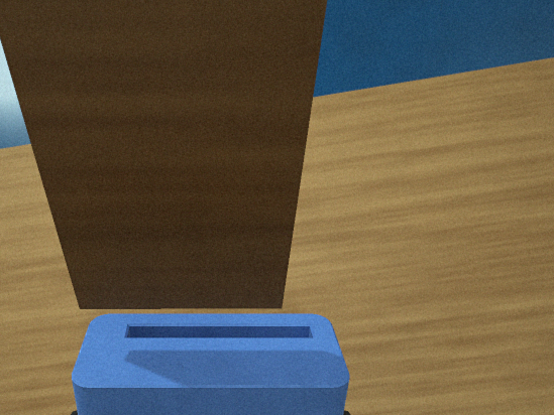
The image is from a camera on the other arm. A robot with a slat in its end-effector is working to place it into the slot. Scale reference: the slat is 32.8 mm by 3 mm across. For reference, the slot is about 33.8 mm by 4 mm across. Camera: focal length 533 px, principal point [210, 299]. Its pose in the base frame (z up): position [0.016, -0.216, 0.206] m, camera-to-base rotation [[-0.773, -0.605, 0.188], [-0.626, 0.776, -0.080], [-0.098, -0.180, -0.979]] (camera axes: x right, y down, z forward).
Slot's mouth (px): [219, 330]
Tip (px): [181, 302]
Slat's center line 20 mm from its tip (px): [174, 206]
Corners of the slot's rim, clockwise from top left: [129, 324], [309, 324], [313, 336], [126, 336]
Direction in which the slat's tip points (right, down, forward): [0.01, 0.66, 0.75]
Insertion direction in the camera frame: [0.00, 0.86, 0.52]
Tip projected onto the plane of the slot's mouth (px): [182, 350]
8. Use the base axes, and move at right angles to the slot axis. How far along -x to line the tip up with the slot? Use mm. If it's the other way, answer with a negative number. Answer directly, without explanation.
2
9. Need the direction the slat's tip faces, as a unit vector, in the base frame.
[-0.26, 0.45, -0.85]
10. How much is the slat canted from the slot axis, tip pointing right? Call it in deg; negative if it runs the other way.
1
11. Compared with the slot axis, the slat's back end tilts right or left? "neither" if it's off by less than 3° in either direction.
neither
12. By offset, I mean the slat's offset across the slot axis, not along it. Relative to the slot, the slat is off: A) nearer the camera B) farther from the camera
A
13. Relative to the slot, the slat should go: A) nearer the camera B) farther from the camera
B
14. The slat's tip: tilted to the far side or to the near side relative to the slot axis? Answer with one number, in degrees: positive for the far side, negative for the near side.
18
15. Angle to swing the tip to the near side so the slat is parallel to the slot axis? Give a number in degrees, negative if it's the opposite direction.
18
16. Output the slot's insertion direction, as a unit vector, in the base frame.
[-0.42, 0.62, -0.66]
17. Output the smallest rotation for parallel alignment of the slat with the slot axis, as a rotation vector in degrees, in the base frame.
[14, 11, 1]
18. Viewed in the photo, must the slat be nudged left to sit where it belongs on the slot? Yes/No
No
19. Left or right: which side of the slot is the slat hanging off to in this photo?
left
